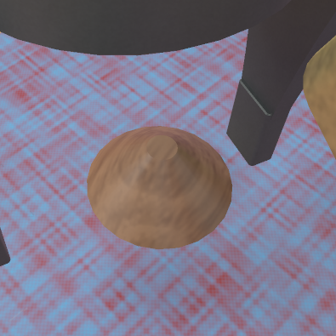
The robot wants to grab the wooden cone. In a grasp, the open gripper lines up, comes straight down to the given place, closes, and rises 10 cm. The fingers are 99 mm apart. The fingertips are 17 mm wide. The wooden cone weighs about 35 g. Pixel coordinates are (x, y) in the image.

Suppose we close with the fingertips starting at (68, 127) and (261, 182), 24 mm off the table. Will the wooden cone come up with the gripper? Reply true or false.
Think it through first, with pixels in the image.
Way in: clear.
The fingers overlap it by 7 mm from their tips.
They meet a corner or a slope.
That's too steep for friction to hold.
Answer: false
